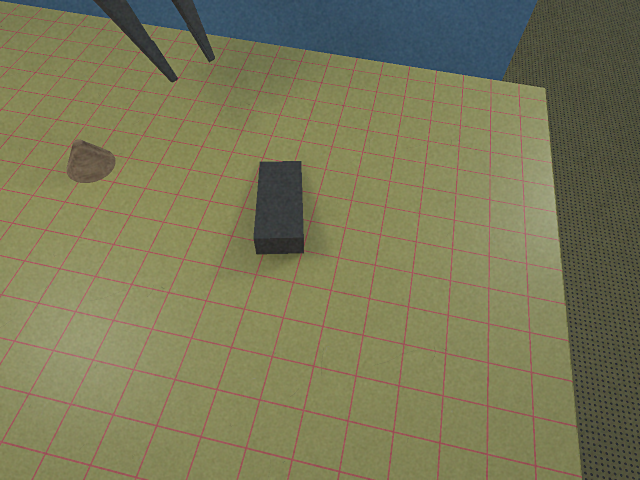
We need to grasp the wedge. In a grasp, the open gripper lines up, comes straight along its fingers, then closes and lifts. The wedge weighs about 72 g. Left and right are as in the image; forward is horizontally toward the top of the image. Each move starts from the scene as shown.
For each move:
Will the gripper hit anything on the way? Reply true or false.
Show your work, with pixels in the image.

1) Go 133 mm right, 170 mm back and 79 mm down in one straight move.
Path of the gripper's tip: [194, 70] to [324, 258]
Height above the table: 74 mm to -5 mm
After 155 mm, a finger hits the wedge at [260, 210].
Answer: true

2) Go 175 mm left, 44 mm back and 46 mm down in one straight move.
Path of the gripper's tip: [194, 70] to [26, 131]
Height above the table: 74 mm to 29 mm
Nothing is in the way.
Answer: false

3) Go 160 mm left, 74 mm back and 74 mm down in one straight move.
Path of the gripper's tip: [194, 70] to [44, 173]
Height above the table: 74 mm to 0 mm
After 109 mm, a finger hits the cone at [82, 141].
Answer: true

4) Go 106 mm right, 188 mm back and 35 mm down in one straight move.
Path of the gripper's tip: [194, 70] to [294, 249]
Height above the table: 74 mm to 40 mm
Nothing is in the way.
Answer: false

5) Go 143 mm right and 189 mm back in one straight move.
Path of the gripper's tip: [194, 70] to [341, 228]
Height above the table: 74 mm to 74 mm
Nothing is in the way.
Answer: false
